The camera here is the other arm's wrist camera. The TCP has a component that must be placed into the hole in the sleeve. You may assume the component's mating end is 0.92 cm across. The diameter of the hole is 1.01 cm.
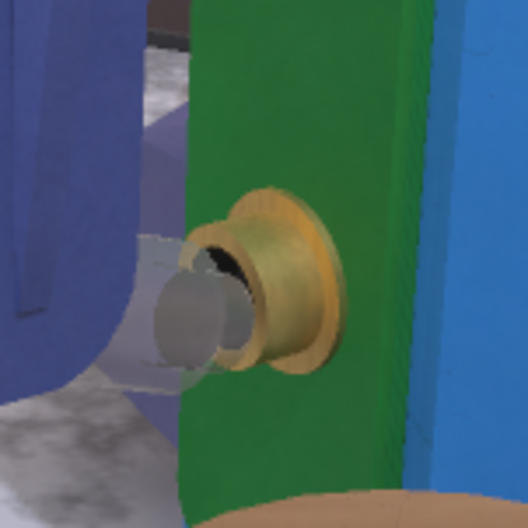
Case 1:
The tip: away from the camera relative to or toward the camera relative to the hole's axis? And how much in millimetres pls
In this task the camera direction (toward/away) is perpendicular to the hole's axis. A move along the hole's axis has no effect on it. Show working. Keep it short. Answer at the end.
Tip at (223, 323), hole at (221, 298)
Gap along the axis ≈ 3.0 mm
Pushed straight in, it lands at (249, 316)
Its miss has a component of 21.9 px toward the camera
Scale that way ≈ 6.04 px/mm
Offset = 21.9 / 6.04 = 3.6 mm
=> Toward, 3.6 mm
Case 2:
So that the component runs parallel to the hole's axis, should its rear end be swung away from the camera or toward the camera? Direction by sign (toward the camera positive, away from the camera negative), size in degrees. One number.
-9
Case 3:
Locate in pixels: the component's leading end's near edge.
(254, 317)
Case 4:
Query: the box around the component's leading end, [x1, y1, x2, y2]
[193, 276, 254, 371]
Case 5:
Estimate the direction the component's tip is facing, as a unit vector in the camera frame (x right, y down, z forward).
[0.83, 0.13, 0.55]
